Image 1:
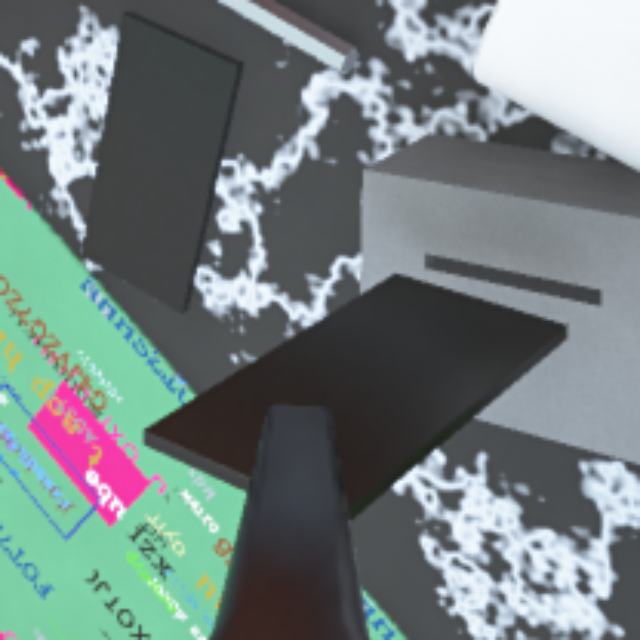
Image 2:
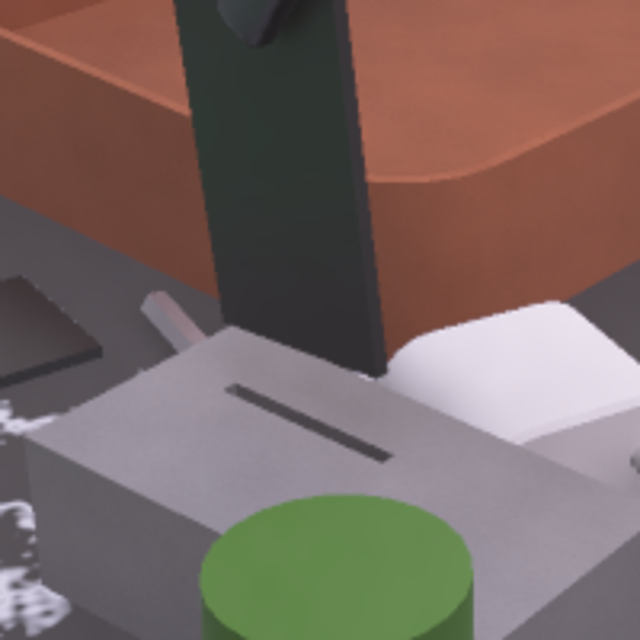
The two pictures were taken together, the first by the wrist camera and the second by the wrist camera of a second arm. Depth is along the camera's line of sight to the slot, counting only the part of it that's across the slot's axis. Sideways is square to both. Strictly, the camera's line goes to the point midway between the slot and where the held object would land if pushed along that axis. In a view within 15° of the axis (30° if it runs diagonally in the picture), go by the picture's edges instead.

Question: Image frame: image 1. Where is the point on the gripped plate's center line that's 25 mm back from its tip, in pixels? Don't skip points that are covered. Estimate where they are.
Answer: [396, 362]

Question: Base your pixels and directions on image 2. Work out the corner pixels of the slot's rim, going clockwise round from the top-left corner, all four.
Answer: [222, 390], [235, 382], [394, 455], [381, 463]

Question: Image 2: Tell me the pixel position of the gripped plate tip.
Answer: [304, 348]

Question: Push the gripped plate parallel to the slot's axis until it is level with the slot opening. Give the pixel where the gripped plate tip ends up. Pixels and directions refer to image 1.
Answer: [508, 278]

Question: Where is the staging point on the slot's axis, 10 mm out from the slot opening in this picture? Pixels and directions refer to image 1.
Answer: [486, 298]

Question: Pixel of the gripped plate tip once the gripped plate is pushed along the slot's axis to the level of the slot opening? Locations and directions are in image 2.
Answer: [306, 421]

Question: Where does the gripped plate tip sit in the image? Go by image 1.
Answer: [478, 304]

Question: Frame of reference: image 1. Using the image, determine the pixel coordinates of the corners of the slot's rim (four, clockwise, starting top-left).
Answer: [424, 253], [602, 290], [600, 306], [424, 268]

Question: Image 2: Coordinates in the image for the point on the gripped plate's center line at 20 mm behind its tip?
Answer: [287, 226]

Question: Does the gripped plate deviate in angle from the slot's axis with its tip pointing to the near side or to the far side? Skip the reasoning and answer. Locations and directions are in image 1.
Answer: near side

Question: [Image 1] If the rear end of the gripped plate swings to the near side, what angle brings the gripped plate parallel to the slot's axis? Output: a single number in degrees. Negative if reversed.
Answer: 5

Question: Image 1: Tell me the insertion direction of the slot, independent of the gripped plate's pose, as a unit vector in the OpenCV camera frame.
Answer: [0.56, -0.30, 0.77]

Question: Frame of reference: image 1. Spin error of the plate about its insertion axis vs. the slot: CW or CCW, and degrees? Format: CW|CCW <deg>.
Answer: CW 2

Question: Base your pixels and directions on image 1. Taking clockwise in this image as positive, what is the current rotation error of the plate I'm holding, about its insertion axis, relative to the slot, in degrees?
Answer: +2°

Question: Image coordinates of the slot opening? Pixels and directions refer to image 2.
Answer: [307, 422]

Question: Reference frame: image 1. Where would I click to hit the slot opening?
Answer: [509, 278]

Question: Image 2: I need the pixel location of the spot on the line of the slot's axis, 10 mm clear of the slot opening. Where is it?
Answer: [304, 365]
